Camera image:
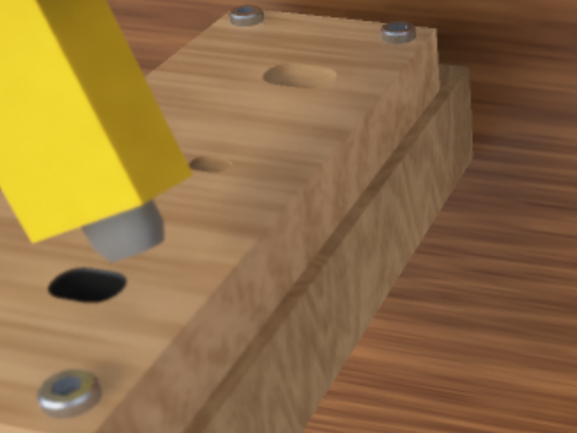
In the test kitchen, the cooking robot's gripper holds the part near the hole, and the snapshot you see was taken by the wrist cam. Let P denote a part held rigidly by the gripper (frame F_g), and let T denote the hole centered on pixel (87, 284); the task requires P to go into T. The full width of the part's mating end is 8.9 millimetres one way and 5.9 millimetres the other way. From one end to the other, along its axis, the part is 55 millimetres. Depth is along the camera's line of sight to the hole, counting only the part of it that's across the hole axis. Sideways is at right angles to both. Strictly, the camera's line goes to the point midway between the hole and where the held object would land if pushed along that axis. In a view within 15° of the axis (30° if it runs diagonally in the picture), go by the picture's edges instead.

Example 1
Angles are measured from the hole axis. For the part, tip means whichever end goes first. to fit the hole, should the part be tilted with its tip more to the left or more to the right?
left

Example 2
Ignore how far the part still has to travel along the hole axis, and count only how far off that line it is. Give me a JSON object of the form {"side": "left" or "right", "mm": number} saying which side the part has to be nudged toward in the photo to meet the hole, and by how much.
{"side": "left", "mm": 6.7}

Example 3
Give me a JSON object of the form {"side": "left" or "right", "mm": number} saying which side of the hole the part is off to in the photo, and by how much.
{"side": "right", "mm": 6.7}

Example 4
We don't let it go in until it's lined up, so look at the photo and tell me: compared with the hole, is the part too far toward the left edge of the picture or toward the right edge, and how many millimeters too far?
Toward the right edge, 6.7 mm

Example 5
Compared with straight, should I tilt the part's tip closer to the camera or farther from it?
Farther from the camera.

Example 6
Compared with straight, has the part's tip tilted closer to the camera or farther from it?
Closer to the camera.

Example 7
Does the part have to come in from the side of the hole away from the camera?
No
